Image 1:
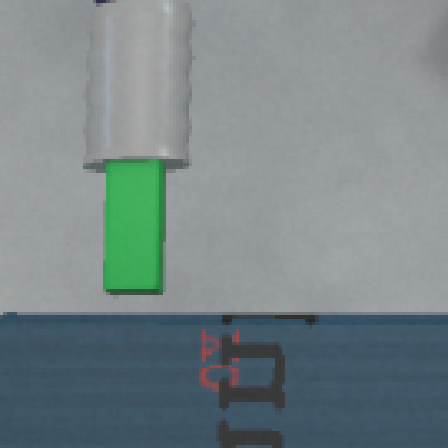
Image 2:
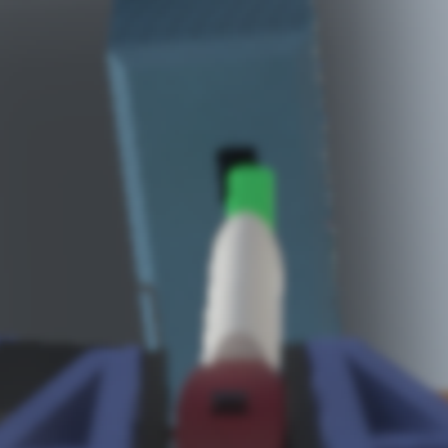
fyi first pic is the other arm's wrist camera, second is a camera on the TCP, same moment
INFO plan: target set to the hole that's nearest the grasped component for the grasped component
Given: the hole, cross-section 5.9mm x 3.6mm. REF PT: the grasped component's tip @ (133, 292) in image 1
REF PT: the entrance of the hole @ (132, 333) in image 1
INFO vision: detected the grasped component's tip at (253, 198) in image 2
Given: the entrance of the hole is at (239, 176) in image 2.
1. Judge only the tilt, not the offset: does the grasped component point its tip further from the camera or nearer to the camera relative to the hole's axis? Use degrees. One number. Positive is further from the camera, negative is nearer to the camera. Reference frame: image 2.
1

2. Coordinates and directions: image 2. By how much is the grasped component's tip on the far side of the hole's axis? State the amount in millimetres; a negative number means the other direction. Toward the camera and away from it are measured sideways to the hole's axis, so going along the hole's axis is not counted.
-0.4

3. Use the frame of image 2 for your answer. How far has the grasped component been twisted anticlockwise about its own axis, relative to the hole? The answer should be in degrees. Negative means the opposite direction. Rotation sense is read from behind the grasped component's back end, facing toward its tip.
-3

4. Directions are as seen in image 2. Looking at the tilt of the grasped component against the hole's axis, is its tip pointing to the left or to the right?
right

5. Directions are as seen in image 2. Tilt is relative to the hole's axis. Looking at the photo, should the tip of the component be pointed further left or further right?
It should be pointed further left.

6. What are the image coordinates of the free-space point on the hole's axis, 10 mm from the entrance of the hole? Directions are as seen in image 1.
(136, 235)

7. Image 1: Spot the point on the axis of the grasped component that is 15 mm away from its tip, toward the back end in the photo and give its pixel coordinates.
(137, 146)

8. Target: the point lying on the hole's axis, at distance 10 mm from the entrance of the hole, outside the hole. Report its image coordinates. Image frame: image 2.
(238, 234)

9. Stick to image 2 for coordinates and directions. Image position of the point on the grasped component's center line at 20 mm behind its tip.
(244, 322)

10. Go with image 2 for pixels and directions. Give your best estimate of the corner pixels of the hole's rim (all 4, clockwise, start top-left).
(214, 147), (256, 143), (263, 206), (221, 209)

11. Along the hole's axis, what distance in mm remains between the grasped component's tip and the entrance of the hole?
4.5 mm

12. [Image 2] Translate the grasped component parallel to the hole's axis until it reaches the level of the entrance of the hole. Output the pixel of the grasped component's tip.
(252, 173)

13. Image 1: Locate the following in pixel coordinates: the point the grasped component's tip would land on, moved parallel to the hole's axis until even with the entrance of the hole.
(131, 336)

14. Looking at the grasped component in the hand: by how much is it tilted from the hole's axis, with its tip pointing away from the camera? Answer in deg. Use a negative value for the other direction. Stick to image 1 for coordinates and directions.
2

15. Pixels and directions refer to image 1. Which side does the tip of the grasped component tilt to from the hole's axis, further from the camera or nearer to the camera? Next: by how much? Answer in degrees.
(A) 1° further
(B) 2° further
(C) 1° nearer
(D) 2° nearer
B
